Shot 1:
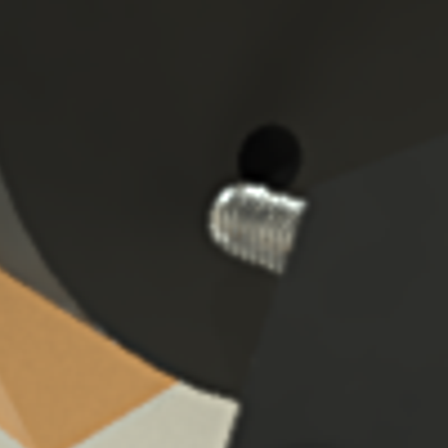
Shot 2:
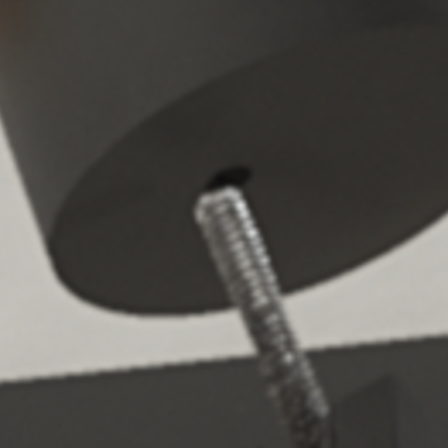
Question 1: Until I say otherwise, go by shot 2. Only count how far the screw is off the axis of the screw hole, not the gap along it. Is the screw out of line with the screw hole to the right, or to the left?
left
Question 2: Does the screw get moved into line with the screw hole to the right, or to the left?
right
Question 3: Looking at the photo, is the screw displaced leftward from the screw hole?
Yes
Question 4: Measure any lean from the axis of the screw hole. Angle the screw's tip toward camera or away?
away
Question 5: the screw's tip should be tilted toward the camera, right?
no
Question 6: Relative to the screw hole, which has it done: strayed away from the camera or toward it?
toward
